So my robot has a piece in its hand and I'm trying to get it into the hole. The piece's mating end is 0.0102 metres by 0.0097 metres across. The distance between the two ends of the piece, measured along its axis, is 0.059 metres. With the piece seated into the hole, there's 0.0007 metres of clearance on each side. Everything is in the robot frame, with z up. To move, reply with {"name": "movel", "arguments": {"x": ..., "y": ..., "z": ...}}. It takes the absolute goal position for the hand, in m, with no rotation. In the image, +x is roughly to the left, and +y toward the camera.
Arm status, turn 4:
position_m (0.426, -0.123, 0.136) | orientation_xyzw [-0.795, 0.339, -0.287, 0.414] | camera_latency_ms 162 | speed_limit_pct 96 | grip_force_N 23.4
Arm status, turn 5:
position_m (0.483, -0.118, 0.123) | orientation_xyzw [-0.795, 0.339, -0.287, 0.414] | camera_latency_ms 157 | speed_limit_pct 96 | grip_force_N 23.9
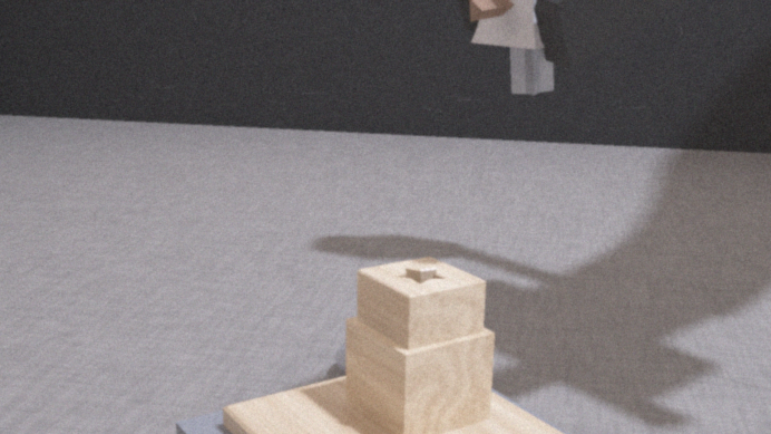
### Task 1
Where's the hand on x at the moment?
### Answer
0.483 m

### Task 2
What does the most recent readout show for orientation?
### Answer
[-0.795, 0.339, -0.287, 0.414]

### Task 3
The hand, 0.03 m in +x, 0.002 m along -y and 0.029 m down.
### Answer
{"name": "movel", "arguments": {"x": 0.513, "y": -0.120, "z": 0.094}}

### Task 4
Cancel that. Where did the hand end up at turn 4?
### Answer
(0.426, -0.123, 0.136)

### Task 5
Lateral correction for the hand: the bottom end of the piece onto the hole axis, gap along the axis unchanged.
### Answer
{"name": "movel", "arguments": {"x": 0.509, "y": -0.099, "z": 0.123}}
